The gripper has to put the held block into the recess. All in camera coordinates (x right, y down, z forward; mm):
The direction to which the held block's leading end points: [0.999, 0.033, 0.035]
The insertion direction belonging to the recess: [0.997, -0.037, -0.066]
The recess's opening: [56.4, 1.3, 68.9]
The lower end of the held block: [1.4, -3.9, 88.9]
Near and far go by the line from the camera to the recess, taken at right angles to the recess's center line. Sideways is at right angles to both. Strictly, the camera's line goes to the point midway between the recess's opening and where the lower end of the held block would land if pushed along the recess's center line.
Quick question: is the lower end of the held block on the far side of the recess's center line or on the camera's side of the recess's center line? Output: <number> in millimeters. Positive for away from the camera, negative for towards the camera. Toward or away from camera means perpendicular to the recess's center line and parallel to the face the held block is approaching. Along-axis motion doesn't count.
16.4
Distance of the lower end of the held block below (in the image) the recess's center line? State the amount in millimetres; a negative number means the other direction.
-7.2
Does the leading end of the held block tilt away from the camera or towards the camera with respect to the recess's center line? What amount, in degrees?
Away, 6°
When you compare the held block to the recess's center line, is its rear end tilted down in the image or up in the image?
Up
